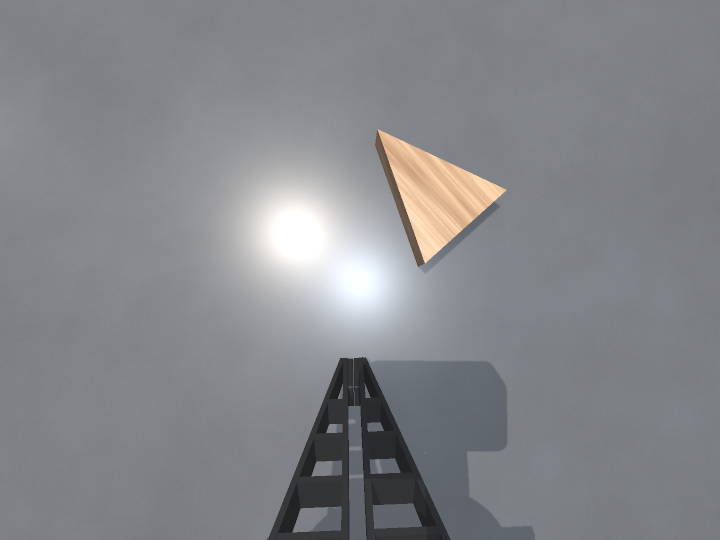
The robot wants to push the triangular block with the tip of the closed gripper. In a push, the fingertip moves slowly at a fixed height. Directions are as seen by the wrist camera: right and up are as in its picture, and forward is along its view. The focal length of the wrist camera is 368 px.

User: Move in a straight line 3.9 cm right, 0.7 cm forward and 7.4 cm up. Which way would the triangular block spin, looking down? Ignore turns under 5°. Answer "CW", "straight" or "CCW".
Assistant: CCW

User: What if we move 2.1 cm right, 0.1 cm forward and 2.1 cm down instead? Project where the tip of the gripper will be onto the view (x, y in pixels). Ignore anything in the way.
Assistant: (405, 419)

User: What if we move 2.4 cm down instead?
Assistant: (353, 426)
